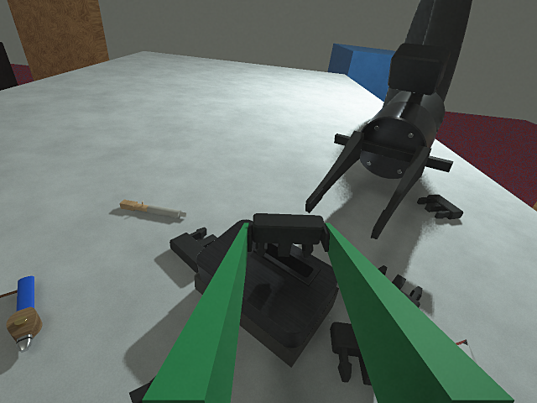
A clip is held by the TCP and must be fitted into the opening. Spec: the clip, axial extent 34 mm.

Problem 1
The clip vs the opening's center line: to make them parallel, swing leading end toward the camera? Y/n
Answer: Yes

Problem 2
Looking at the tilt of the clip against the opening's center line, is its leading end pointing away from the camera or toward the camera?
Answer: Away

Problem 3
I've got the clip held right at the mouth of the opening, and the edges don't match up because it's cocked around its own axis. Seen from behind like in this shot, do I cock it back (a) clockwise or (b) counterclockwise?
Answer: a

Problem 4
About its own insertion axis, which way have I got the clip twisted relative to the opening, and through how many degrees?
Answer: Counterclockwise, through 38 degrees.

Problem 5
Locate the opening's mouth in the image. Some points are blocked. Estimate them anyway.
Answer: x=286, y=258

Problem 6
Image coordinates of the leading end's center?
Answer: x=283, y=251

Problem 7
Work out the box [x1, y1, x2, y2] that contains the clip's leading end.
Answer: [258, 246, 309, 257]

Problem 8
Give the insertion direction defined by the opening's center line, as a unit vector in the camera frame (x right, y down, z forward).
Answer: [-0.01, 0.76, 0.65]

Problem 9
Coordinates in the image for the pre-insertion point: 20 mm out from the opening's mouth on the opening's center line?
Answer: x=288, y=238

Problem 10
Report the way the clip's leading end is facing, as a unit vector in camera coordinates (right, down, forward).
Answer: [-0.05, 0.67, 0.74]

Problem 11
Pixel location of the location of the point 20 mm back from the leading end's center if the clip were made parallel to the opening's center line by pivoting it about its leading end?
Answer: x=285, y=231

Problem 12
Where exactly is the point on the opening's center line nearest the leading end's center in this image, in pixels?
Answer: x=286, y=252

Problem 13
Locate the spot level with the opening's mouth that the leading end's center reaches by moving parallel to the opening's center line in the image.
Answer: x=282, y=258
